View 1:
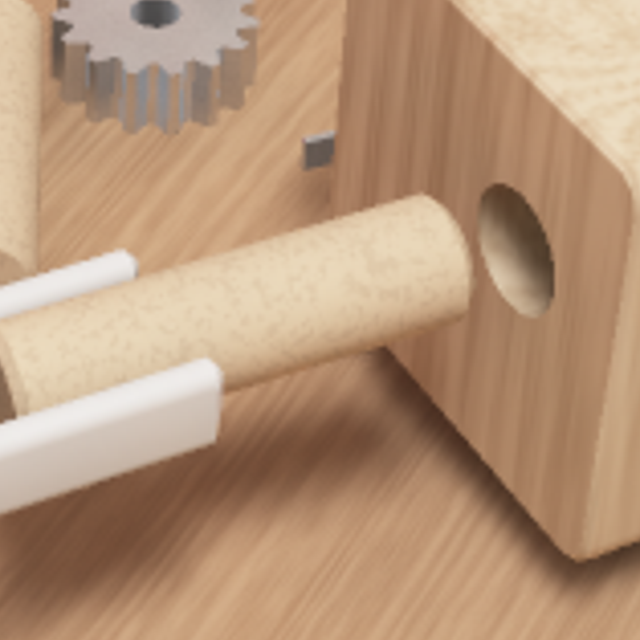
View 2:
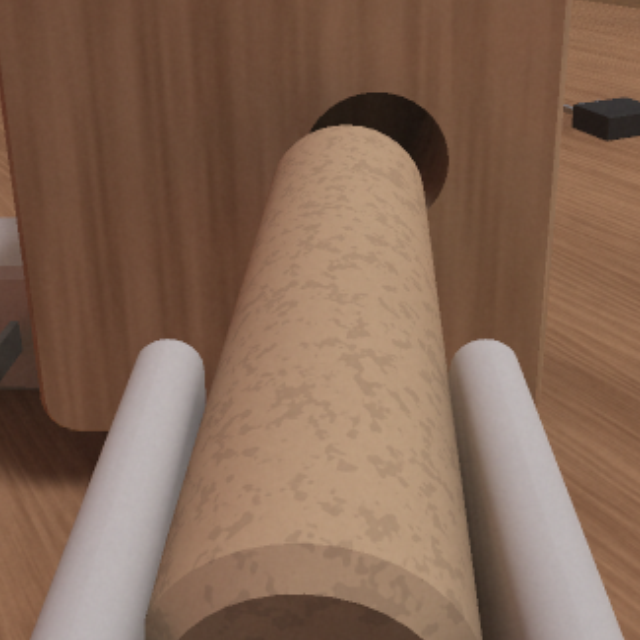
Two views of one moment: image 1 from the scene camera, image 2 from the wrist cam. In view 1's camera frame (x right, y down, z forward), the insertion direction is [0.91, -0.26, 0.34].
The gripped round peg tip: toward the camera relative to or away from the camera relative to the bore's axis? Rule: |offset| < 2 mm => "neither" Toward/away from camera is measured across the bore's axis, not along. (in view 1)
away
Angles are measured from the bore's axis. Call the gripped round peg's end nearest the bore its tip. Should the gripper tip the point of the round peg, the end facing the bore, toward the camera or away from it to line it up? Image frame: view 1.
Away from it
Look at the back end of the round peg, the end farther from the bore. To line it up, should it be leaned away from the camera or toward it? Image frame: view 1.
Toward it
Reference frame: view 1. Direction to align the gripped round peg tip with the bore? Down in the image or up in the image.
down
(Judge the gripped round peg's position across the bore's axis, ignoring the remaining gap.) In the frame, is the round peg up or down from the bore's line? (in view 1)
It's up from the line in the frame.
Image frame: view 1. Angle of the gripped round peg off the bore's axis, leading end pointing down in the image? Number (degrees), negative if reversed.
1
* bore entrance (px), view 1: [515, 250]
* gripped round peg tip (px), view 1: [446, 255]
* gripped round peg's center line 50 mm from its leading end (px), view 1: [139, 349]
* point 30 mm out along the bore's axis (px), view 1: [340, 307]
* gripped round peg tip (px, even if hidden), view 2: [347, 192]
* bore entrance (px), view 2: [375, 163]
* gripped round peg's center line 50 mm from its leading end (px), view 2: [327, 440]
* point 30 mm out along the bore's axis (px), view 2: [389, 253]
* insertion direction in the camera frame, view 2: [0.00, -0.33, 0.95]
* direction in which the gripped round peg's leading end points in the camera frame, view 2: [0.05, -0.36, 0.93]
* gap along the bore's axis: 9.3 mm
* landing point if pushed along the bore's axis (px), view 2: [345, 169]
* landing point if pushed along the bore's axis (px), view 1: [500, 238]
